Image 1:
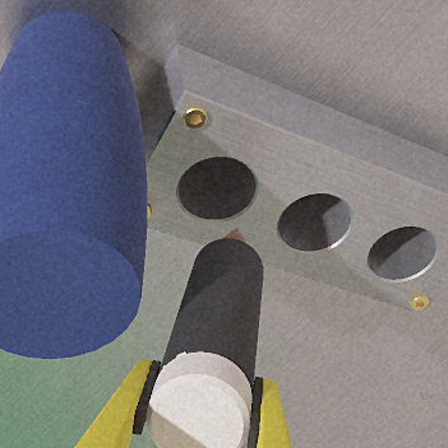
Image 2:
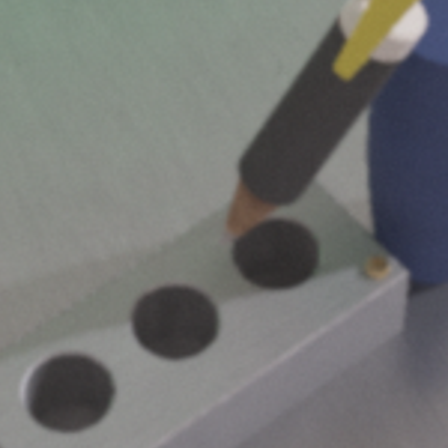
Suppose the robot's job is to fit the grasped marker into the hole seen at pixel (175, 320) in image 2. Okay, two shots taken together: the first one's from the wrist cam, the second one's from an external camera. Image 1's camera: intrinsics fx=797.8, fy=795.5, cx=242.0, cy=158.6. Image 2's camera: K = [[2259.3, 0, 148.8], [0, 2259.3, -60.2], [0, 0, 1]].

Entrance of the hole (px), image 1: (315, 224)
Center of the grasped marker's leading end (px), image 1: (236, 231)
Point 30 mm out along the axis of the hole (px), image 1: (340, 296)
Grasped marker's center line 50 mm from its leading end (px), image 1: (221, 307)
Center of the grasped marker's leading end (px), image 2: (223, 243)
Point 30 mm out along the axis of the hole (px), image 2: (172, 252)
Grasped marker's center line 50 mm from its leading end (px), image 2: (306, 126)
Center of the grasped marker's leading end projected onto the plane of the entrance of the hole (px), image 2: (223, 250)
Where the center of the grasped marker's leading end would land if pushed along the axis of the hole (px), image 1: (235, 224)
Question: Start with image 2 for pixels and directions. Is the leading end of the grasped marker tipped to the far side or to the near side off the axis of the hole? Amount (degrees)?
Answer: Near side, 2 deg
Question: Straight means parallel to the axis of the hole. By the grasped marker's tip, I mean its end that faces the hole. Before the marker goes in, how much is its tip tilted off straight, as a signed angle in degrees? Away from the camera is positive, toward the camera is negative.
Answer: -2°
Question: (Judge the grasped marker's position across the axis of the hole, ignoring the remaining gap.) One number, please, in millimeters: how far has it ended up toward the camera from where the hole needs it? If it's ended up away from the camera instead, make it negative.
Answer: -20.3 mm
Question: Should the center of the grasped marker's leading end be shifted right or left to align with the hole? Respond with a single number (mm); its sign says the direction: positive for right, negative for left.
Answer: -12.3
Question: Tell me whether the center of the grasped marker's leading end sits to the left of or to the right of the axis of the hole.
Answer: Right
